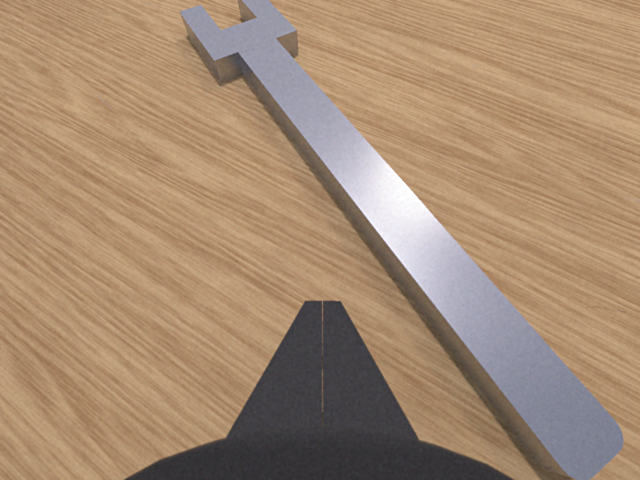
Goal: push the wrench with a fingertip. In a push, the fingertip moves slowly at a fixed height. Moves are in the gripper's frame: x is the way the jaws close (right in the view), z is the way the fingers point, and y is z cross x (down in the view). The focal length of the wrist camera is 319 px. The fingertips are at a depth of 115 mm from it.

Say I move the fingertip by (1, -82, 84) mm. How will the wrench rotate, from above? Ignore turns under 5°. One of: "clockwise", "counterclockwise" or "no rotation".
no rotation
